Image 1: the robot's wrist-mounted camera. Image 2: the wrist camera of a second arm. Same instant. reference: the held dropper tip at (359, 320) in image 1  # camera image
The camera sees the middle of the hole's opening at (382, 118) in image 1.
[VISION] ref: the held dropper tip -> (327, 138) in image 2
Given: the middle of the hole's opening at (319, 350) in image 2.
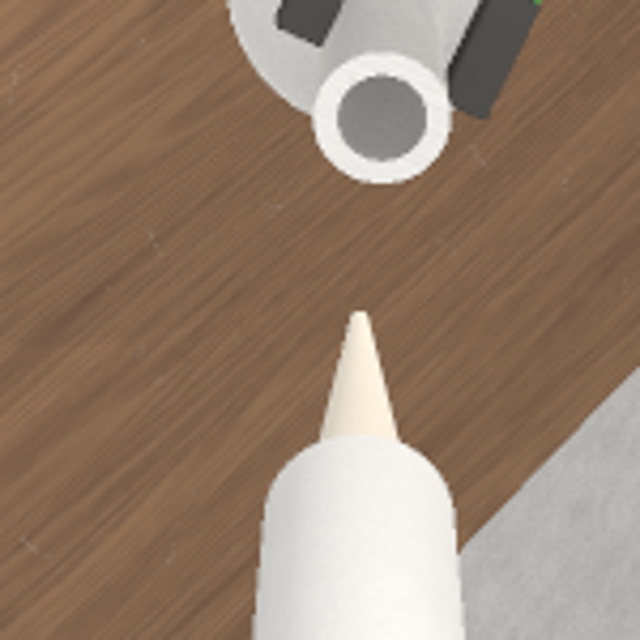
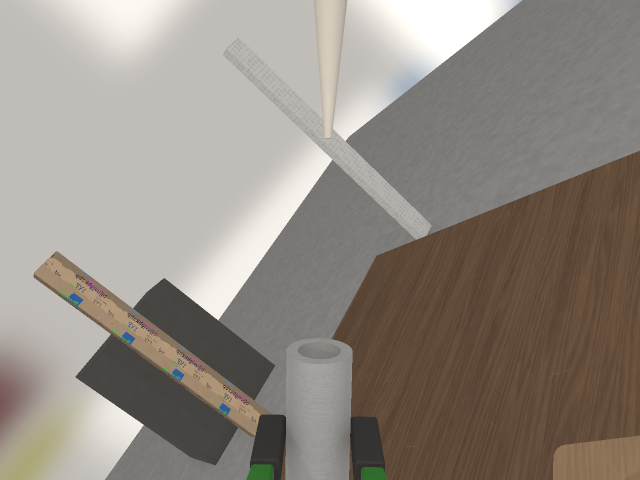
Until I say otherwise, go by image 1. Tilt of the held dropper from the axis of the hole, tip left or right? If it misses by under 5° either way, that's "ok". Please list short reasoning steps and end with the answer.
Tip at (359, 320)
50 mm back along its center line: (359, 545)
If it were straight, that would be at (359, 545)
The difference has a component of 0.0 px right
At about 11.03 px/mm, that's 0.0 / 11.03 = 0.0 mm
Its tail end leans asin(0.0 / 50) = 0° that way
=> ok
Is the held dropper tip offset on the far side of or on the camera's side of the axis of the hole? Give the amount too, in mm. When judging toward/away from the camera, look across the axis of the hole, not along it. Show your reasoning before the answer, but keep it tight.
Image 1: tip at (359, 320), hole at (382, 118)
Image 2: tip at (327, 138), hole at (319, 350)
Let g be the gap along the axis, d the offset away from image 1's camera, and s the offset to the right in image 1
s ≈ -3.3 mm
In image 1 it looks 22.9 mm out along the axis: 0.31 g + 0.95 d + 0.02 s = 22.9
In image 2 it looks 59.3 mm out along the axis: 0.92 g + 0.34 d - 0.17 s = 59.3
Solving: g = 62.4 mm, d = 3.8 mm
=> far side, 3.8 mm
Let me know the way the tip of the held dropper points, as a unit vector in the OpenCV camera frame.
[0.00, -0.27, 0.96]
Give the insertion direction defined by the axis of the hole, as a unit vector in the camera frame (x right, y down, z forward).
[0.00, -0.27, 0.96]
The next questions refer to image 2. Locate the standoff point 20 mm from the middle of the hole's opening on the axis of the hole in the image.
(320, 284)
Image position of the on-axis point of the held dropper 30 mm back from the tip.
(330, 28)
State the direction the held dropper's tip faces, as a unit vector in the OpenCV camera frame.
[-0.01, 0.99, 0.15]
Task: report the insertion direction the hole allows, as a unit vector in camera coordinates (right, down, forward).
[-0.01, 0.99, 0.15]
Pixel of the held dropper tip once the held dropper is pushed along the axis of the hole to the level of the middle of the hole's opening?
(324, 344)
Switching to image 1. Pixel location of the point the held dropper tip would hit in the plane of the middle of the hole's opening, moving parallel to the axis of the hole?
(359, 142)
